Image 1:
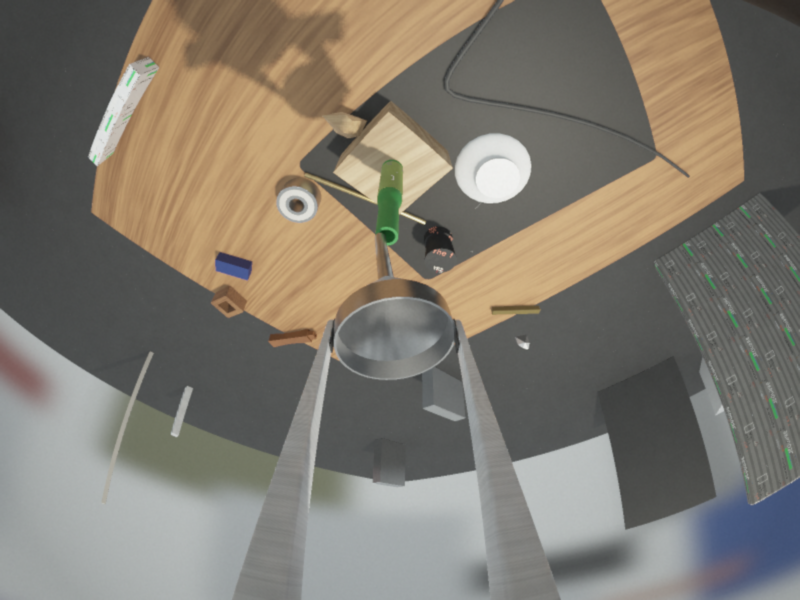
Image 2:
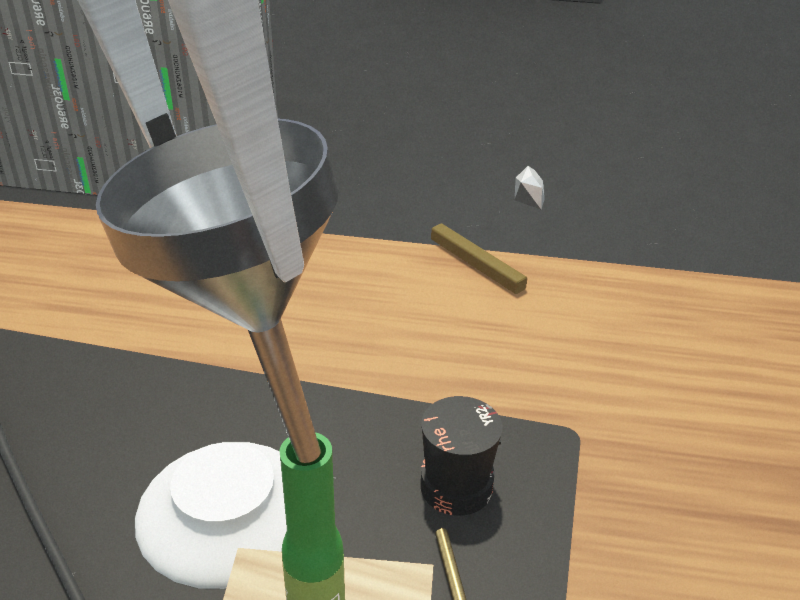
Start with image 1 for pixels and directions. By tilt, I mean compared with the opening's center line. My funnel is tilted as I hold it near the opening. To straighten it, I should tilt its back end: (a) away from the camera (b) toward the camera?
a
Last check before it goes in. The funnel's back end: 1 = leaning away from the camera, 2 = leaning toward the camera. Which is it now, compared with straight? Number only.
2
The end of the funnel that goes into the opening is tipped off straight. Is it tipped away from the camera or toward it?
away
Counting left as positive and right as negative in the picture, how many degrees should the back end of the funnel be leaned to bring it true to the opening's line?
7.2°
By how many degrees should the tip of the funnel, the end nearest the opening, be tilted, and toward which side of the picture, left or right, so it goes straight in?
7.2° to the right
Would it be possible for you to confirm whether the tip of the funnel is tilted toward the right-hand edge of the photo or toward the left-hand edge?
It is tilted toward the left-hand edge.
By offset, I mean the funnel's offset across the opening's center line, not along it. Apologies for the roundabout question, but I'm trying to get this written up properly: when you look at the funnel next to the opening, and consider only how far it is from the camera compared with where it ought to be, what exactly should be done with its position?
Move it farther from the camera
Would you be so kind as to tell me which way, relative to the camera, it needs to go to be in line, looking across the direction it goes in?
Away from the camera
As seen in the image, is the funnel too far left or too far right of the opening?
Too far left
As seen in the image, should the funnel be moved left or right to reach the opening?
Right
